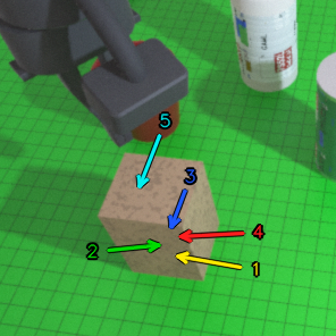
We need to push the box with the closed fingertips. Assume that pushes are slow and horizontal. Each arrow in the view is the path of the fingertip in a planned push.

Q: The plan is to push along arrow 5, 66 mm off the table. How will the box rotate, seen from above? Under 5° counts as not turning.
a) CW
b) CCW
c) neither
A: b
